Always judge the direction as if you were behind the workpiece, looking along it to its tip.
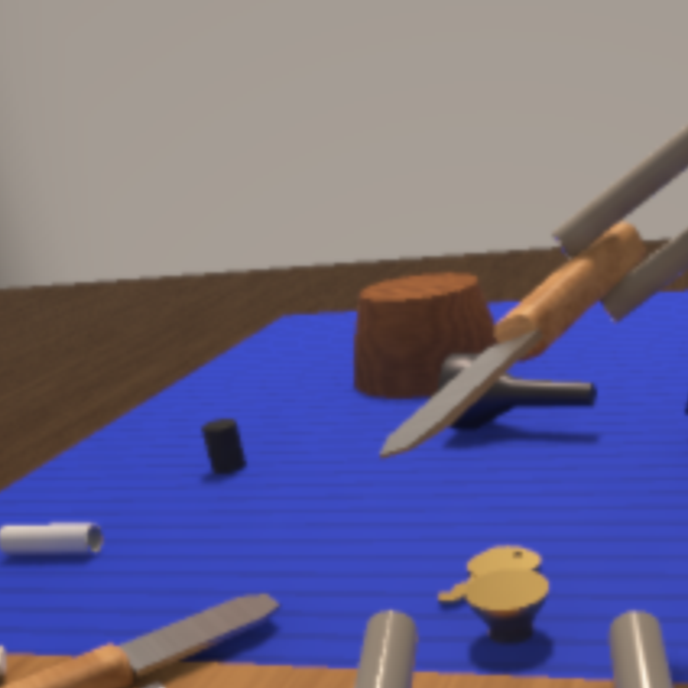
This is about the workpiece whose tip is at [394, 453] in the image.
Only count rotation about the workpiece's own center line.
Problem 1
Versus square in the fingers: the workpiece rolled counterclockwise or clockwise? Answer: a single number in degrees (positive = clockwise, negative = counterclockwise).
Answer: -8
